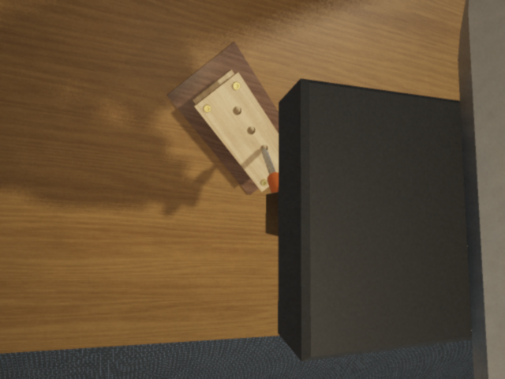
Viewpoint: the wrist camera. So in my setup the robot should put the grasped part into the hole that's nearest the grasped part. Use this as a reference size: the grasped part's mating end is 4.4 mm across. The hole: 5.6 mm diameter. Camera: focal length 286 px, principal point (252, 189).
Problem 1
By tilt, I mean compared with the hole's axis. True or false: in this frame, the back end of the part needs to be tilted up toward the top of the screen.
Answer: True
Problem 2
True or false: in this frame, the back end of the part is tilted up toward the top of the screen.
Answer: False
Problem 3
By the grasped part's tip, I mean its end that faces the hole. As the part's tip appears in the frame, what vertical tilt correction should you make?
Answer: Tip tilted down
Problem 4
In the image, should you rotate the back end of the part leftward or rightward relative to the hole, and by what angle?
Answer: Rightward, 5°
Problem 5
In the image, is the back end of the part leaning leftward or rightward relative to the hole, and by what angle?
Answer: Leftward, 5°
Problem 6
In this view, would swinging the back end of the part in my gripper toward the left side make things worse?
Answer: Yes
